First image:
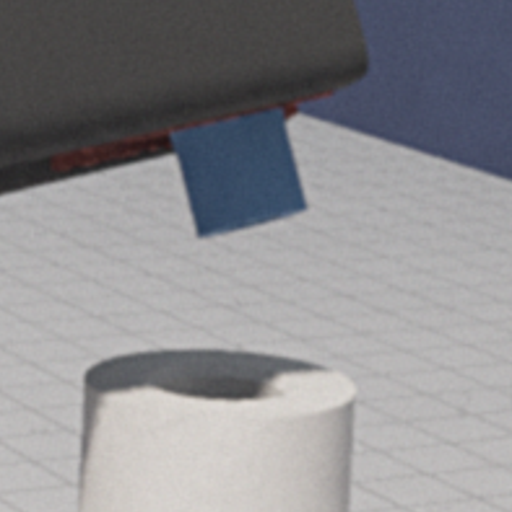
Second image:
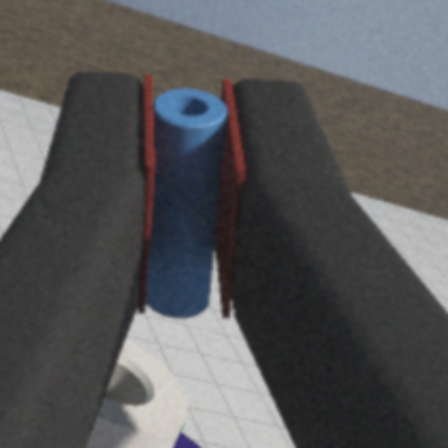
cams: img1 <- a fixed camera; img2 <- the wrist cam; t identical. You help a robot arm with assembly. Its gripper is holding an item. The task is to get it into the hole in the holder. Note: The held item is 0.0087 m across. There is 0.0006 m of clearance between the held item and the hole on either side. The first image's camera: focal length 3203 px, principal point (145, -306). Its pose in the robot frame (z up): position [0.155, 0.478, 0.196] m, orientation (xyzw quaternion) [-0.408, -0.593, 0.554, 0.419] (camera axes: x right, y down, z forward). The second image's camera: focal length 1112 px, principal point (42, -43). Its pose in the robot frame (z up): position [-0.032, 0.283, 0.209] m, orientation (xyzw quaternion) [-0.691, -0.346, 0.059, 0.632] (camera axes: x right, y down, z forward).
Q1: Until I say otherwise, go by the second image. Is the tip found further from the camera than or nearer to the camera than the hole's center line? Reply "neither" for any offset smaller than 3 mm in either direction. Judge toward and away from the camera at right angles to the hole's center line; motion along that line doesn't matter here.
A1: neither
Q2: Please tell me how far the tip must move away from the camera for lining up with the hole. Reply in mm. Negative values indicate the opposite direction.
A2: -2
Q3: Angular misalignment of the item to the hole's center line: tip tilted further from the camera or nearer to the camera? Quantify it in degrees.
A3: 17 deg further
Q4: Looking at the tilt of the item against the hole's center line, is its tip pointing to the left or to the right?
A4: right
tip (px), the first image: (252, 223)
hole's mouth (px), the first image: (219, 381)
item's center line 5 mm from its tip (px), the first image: (236, 159)
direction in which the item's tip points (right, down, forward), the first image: [0.25, 0.94, -0.23]
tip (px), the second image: (176, 295)
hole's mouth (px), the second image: (113, 375)
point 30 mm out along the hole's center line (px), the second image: (202, 171)
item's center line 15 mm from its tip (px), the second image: (183, 197)
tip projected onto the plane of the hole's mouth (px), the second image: (138, 380)
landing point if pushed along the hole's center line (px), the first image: (245, 393)
